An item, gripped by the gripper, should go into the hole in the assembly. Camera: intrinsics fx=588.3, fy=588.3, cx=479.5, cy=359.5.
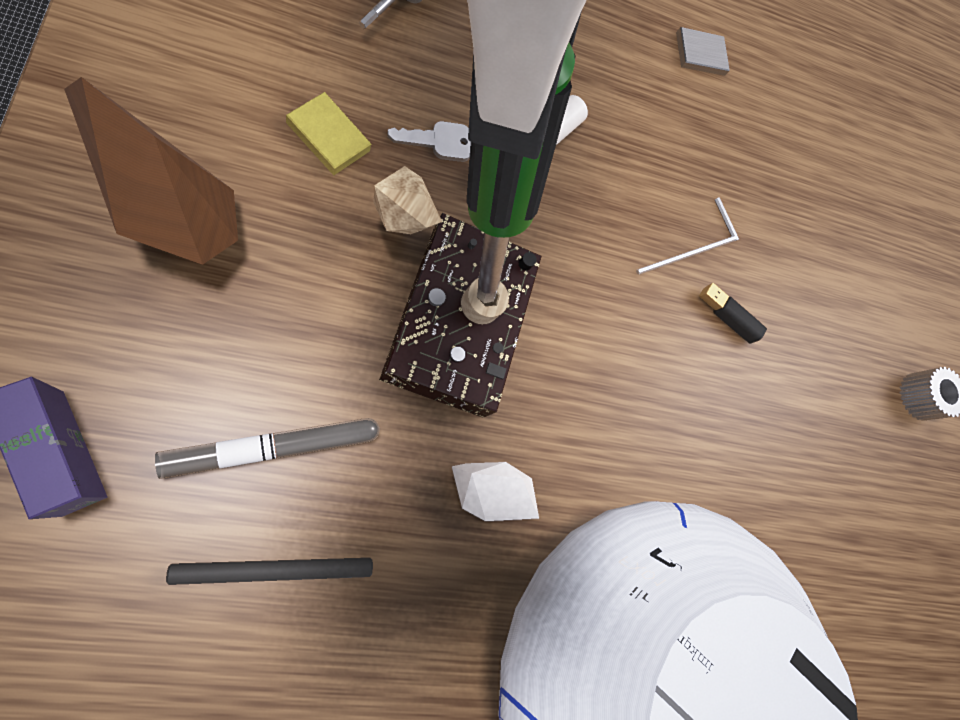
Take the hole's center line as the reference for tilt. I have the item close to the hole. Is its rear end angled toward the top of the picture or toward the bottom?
Top
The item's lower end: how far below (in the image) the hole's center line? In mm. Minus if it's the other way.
0.6
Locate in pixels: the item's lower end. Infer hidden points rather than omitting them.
(486, 294)
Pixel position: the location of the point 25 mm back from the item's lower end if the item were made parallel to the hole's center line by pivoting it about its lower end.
(507, 273)
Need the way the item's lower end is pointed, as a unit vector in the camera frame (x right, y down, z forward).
[-0.06, 0.33, 0.94]
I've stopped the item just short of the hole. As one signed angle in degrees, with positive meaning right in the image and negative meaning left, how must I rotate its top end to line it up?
14°
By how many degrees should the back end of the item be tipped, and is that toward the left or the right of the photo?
14°, toward the right.
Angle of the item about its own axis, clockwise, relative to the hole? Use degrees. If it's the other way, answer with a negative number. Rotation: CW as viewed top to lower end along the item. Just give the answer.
0
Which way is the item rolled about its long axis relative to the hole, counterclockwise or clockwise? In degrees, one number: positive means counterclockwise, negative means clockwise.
0
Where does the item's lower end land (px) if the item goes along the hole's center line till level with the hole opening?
(484, 297)
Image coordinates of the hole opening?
(488, 296)
